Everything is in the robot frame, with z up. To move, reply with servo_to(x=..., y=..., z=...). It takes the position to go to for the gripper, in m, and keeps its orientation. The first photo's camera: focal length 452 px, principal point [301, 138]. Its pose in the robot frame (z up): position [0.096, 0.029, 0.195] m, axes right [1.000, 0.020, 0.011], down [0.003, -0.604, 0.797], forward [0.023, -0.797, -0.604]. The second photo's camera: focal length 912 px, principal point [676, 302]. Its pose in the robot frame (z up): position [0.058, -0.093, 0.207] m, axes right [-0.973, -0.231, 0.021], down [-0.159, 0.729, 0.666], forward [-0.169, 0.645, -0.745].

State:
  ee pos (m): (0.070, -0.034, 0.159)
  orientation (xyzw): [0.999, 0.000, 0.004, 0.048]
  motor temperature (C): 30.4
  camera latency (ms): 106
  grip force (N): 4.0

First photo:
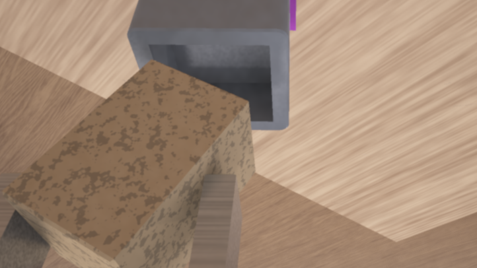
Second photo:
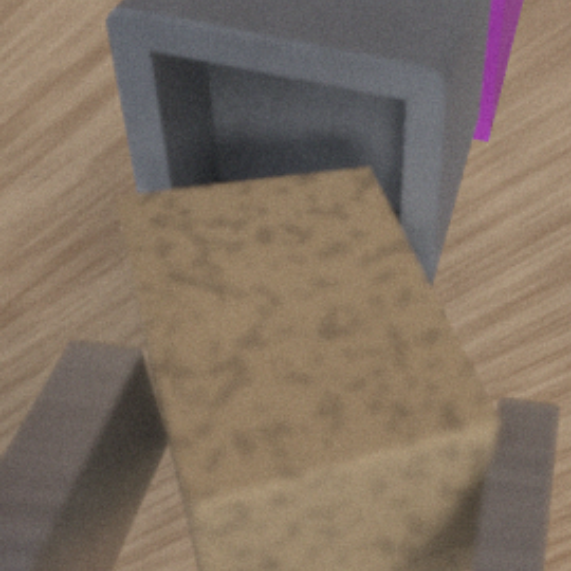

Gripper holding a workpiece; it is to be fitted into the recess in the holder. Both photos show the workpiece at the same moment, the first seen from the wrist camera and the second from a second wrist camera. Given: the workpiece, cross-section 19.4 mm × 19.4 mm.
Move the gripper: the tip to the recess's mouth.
servo_to(x=0.070, y=-0.037, z=0.149)
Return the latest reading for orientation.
[0.999, 0.000, 0.004, 0.048]
